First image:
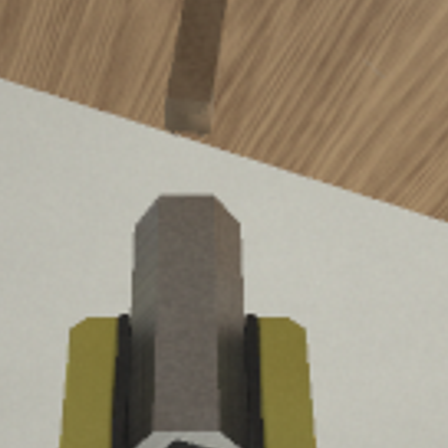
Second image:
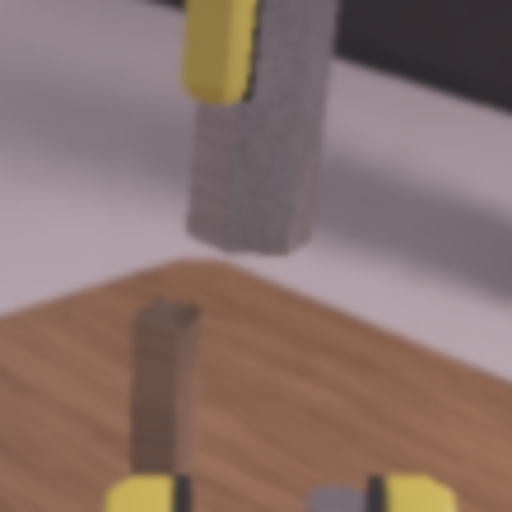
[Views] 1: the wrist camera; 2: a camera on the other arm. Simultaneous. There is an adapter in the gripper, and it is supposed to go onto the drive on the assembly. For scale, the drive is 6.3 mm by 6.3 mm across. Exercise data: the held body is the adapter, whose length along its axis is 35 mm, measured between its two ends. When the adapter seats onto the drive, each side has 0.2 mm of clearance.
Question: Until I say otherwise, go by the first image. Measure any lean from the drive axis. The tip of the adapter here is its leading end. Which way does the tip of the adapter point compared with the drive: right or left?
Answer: Left
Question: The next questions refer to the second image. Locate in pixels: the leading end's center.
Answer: (248, 240)
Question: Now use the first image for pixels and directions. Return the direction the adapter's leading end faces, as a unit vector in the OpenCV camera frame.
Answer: [0.00, -0.74, 0.67]
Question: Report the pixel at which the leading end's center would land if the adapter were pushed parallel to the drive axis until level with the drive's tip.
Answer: (195, 169)
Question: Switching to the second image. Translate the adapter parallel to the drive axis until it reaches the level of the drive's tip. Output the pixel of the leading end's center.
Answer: (244, 319)
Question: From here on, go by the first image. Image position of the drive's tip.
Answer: (186, 123)
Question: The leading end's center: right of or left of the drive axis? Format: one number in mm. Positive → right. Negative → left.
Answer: +2
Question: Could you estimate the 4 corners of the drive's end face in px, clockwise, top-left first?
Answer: (167, 108), (205, 111), (205, 137), (168, 134)
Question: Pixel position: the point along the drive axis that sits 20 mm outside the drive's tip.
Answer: (168, 236)
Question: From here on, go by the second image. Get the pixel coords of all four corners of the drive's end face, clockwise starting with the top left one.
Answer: (138, 308), (159, 294), (197, 303), (177, 318)
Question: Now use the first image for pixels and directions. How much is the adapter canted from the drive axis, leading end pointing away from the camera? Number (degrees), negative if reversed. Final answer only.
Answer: +1
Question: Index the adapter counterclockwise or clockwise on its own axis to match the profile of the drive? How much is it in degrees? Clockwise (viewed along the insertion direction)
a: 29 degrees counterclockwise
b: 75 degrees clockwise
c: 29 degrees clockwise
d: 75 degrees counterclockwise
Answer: a
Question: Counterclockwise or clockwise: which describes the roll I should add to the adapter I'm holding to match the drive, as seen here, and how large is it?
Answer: Counterclockwise, 29°.
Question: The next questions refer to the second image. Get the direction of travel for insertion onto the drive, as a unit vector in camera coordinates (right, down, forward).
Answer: [-0.06, 0.92, 0.38]
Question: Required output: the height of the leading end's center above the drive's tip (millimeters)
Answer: 10 mm
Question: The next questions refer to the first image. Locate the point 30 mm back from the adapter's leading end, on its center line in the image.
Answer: (187, 417)
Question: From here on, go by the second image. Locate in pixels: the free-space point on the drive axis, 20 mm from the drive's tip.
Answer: (173, 145)
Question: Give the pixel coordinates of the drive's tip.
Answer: (167, 306)
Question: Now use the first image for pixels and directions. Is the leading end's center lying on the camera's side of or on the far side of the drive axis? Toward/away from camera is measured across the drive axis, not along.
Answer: Far side
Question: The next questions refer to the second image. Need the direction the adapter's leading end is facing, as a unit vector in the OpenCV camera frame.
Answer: [-0.10, 0.95, 0.28]
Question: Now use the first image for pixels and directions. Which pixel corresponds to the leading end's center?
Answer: (187, 223)
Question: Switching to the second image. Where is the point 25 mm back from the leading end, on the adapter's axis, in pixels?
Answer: (270, 23)
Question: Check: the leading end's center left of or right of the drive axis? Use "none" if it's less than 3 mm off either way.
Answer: Right
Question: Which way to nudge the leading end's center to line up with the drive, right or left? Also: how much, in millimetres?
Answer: Left, 9 mm
